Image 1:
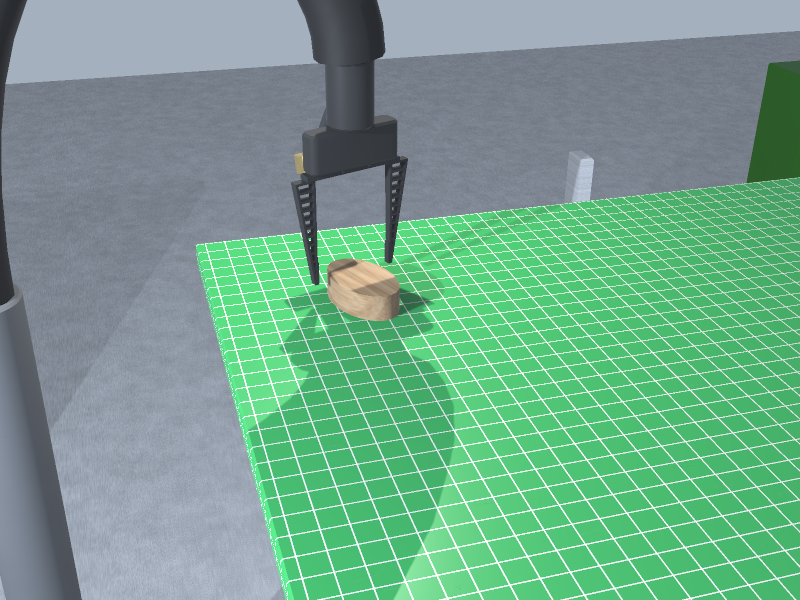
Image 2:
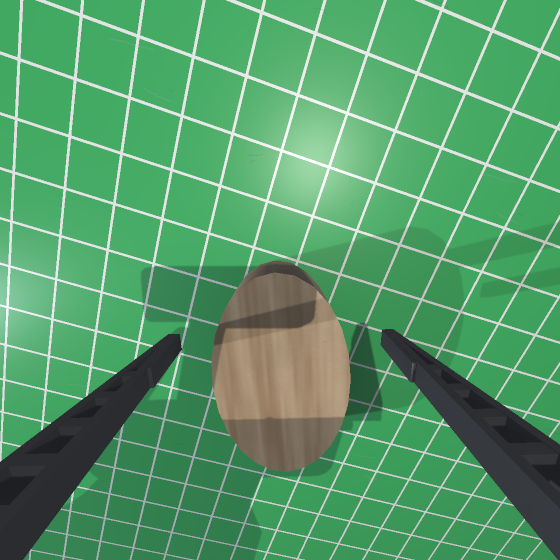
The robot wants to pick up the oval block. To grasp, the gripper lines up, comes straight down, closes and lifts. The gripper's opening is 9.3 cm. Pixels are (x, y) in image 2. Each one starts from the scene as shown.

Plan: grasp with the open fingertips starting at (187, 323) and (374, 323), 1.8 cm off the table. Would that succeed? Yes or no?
Yes

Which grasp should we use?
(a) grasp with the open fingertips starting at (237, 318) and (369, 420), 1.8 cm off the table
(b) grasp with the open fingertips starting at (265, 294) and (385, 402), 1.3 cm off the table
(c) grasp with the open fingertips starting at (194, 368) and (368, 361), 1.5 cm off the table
(c)

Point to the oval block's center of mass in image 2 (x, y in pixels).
(281, 364)
